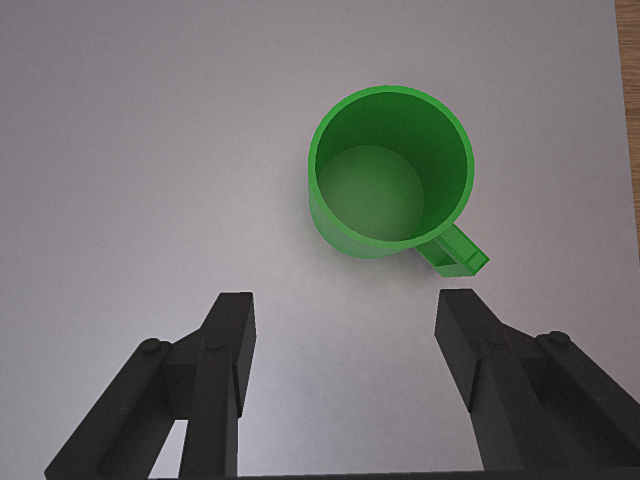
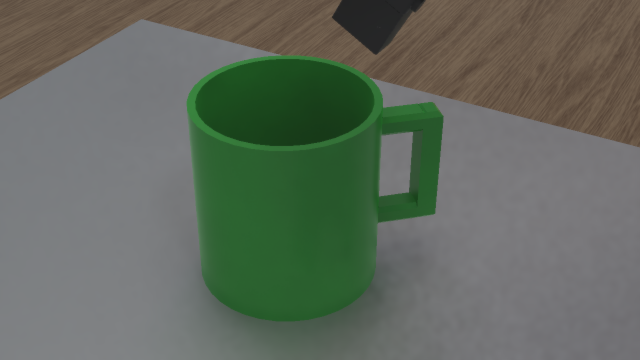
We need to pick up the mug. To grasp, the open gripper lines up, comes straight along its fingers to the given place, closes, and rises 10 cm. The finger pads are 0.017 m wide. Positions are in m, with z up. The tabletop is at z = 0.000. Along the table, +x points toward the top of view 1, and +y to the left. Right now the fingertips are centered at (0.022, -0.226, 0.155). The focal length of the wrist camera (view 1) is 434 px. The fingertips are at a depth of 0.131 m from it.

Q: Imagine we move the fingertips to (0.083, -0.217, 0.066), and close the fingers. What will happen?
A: It's held firmly, and lifts cleanly.

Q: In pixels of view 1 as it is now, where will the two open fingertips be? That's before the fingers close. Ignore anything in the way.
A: (261, 184) and (366, 183)

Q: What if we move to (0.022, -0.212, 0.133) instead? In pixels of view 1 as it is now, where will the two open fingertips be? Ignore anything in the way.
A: (221, 311) and (378, 309)

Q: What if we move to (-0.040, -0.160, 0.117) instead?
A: (86, 477) and (235, 474)
